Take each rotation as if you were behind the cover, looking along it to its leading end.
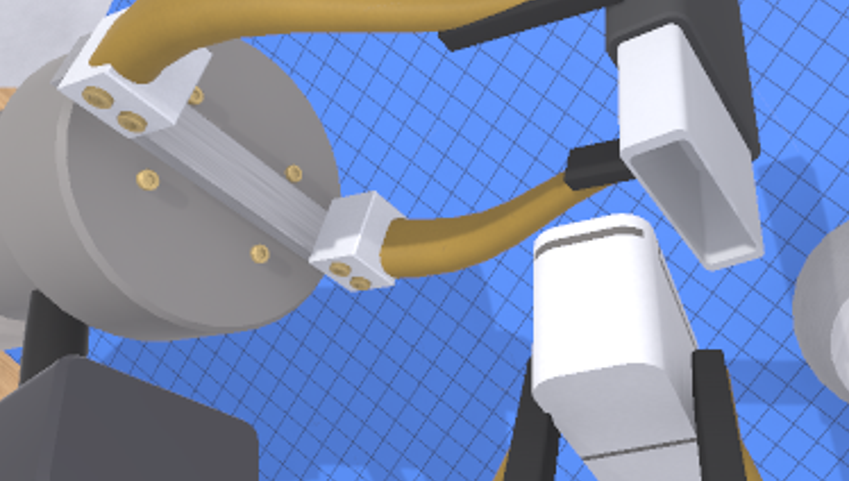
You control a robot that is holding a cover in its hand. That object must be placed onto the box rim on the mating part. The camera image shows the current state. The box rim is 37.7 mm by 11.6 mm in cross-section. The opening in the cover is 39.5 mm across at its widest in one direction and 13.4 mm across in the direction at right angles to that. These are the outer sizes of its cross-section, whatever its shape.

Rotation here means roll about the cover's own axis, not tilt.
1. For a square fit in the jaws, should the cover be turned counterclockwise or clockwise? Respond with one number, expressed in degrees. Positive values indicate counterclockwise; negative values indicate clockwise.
-12
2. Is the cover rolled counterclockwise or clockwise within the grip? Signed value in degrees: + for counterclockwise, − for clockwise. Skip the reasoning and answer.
12
